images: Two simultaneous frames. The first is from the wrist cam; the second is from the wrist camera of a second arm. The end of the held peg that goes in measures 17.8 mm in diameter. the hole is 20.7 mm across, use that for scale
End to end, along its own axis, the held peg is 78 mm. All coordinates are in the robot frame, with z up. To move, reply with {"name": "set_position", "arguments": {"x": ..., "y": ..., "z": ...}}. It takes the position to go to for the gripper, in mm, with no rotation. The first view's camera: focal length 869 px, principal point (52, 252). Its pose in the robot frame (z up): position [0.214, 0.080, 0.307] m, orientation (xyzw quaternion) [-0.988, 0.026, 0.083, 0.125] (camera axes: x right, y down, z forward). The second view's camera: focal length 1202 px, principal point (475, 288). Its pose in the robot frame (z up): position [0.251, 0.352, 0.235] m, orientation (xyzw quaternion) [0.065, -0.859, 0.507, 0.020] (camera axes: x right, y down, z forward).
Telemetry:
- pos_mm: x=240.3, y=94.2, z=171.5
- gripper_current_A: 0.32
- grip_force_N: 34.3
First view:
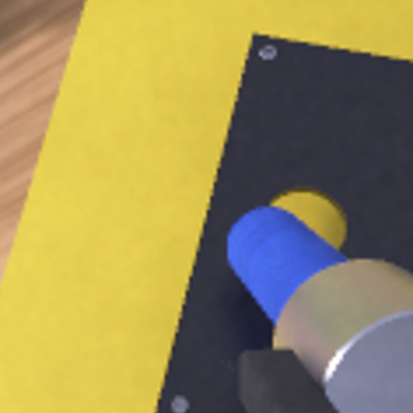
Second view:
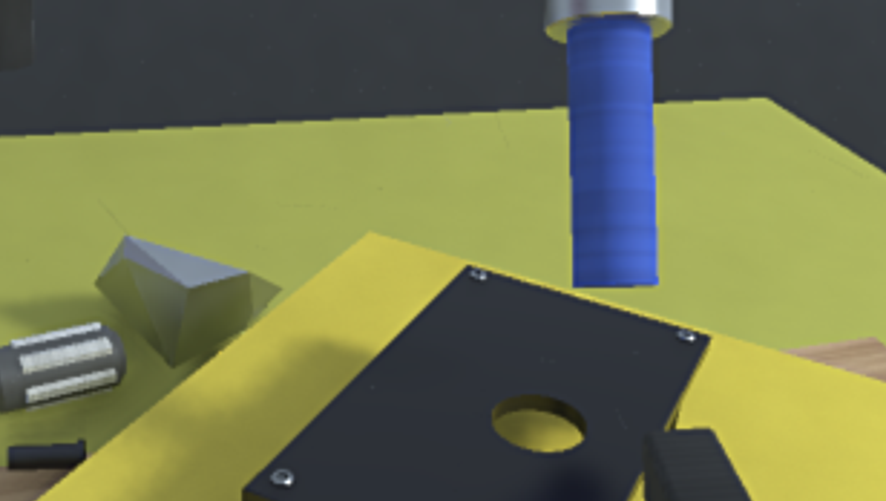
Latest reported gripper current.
0.32 A

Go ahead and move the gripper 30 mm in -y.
{"name": "set_position", "arguments": {"x": 240.3, "y": 64.2, "z": 171.5}}

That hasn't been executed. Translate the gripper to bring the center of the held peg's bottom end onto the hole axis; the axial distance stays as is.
{"name": "set_position", "arguments": {"x": 252.3, "y": 105.9, "z": 171.5}}
